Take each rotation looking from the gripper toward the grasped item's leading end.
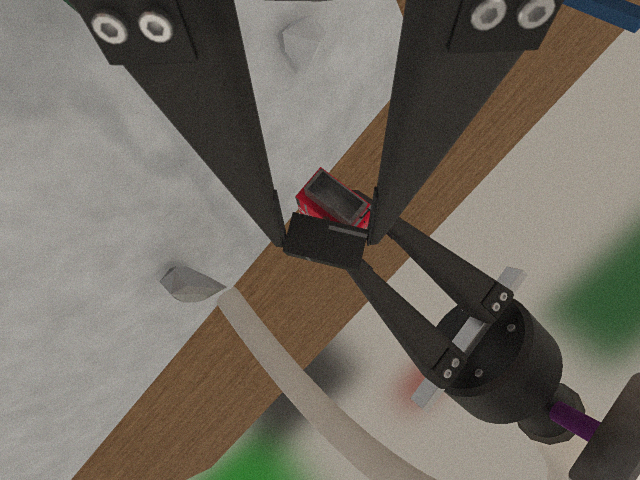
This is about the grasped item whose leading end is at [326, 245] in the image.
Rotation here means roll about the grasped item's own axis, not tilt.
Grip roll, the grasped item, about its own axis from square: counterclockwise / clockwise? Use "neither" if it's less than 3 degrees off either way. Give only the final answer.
Clockwise
